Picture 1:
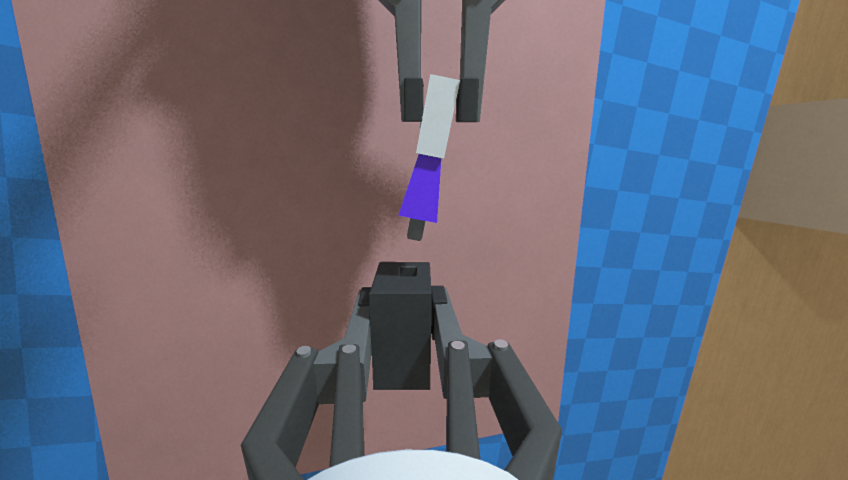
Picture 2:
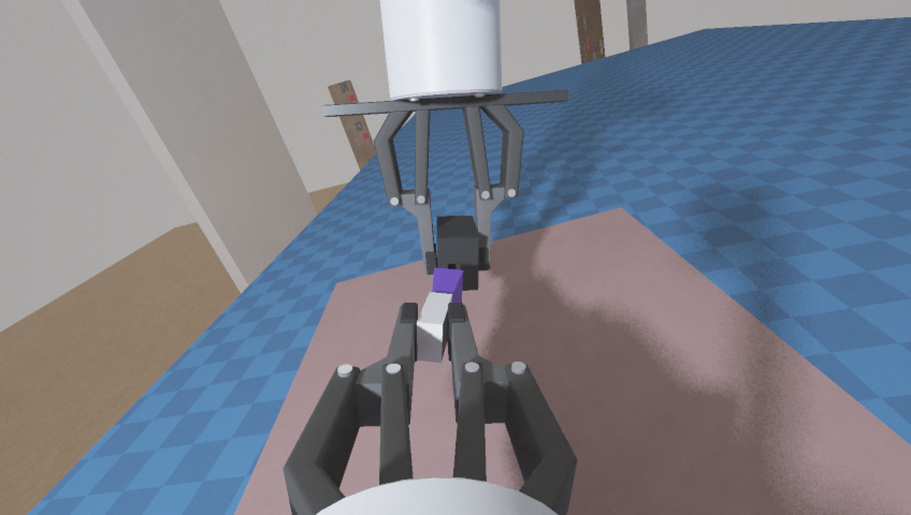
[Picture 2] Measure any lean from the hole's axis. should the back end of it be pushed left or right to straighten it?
right

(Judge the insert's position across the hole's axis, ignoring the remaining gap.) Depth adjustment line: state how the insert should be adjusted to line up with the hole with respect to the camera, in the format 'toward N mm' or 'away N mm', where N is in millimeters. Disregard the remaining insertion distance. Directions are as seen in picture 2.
away 3.7 mm

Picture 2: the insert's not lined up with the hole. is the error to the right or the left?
to the left

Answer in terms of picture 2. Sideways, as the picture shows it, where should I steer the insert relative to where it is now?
Further right

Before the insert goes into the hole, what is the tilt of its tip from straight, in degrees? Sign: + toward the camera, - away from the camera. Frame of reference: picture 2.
-2°
